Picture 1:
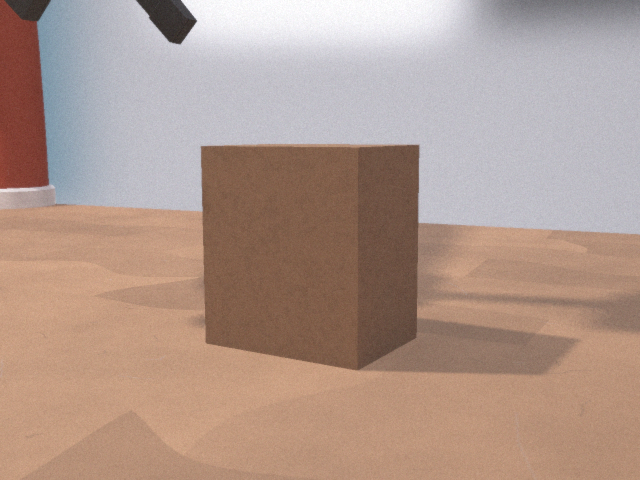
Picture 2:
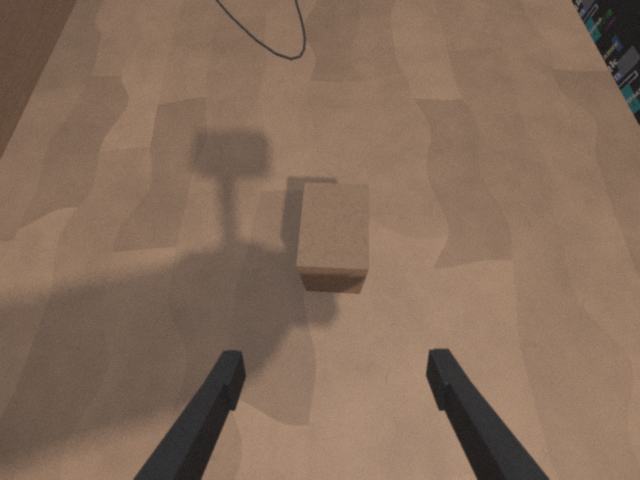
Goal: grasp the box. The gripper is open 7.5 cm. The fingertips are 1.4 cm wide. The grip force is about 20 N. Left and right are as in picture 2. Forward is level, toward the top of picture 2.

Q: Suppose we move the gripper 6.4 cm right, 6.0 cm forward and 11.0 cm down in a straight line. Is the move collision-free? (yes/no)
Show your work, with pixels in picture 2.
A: Path of the gripper's tip: (334, 362) to (411, 284)
Height above the table: 12.1 cm to 1.0 cm
After 11.8 cm, a finger hits the box at (351, 283).
Answer: no
